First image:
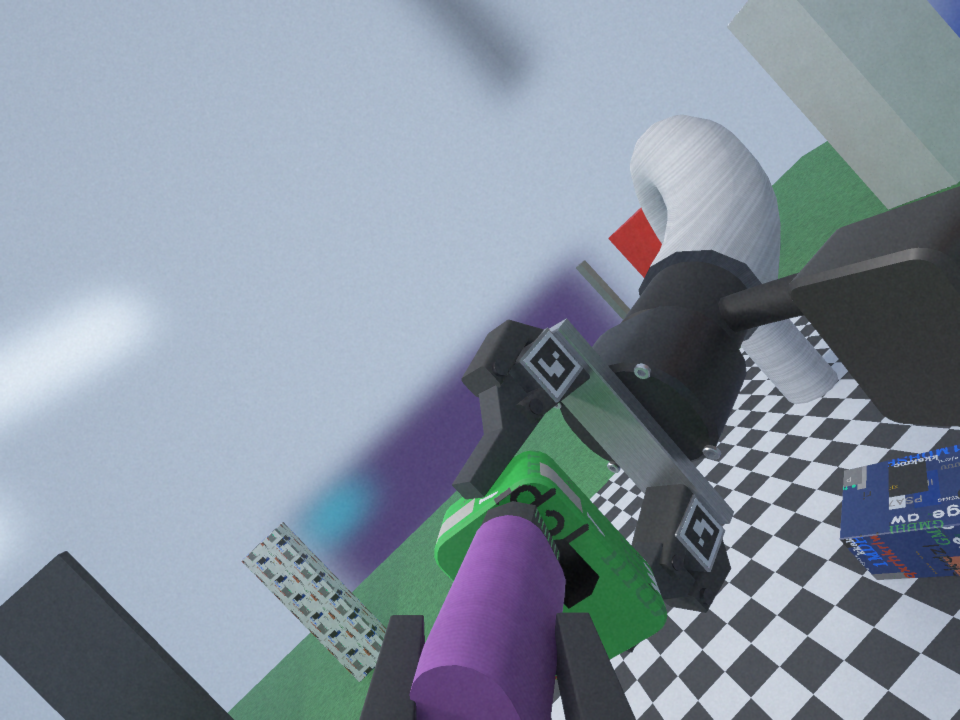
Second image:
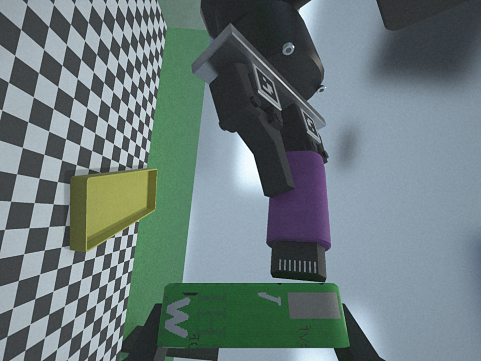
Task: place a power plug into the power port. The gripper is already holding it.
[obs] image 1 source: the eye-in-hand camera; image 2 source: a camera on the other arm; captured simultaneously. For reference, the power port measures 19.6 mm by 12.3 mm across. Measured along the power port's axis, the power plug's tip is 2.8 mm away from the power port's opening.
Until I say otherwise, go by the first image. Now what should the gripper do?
Tilt the power plug's tail end 8 degrees right and 3 degrees farther from the camera, pivoting on its tip. Roll it 14 degrees counterclockwise, as seen from its tail end. Move the power plug 8.4 mm right and 12.0 mm farther from the camera. Then push it straight in.
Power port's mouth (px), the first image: (562, 570)
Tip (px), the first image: (526, 536)
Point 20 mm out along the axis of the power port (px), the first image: (569, 634)
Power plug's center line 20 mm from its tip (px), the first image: (511, 590)
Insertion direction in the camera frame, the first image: [0.11, -0.26, 0.96]
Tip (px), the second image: (297, 276)
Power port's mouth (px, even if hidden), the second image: (255, 285)
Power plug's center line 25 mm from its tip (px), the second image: (297, 211)
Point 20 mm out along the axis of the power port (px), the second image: (253, 229)
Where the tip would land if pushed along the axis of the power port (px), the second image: (298, 285)
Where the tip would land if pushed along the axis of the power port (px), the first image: (526, 529)

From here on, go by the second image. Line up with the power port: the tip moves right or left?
Left

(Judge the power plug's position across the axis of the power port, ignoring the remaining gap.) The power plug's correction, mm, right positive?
-14.5 mm

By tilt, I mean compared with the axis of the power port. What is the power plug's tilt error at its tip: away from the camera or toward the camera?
The tip is off by 6° toward the camera.

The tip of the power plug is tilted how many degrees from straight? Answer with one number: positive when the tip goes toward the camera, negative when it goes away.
+6°
